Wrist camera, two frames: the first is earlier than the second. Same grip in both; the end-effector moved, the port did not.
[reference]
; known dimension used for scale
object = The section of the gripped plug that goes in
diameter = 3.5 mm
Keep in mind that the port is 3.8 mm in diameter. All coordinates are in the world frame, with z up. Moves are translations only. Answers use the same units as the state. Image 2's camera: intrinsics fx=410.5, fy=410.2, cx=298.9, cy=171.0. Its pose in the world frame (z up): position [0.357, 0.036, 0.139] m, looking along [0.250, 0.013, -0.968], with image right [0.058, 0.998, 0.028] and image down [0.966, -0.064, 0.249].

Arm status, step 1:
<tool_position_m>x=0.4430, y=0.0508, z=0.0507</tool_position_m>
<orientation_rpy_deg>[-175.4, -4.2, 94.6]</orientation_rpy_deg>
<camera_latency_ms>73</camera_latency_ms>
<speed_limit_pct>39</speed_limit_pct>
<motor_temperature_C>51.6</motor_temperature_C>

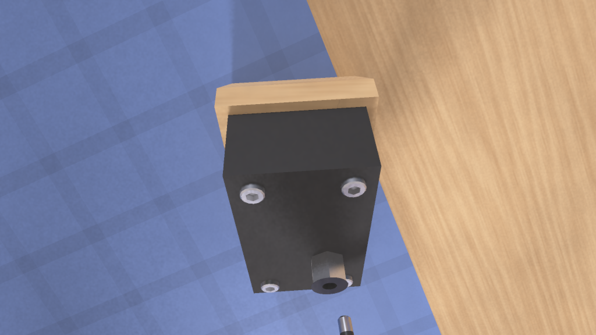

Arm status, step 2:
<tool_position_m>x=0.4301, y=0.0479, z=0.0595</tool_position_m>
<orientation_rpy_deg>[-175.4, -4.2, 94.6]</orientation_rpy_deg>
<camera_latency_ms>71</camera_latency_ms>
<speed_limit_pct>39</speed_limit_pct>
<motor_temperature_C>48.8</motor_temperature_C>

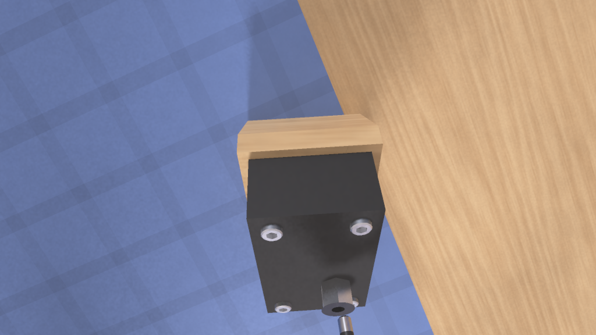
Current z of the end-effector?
0.0595 m
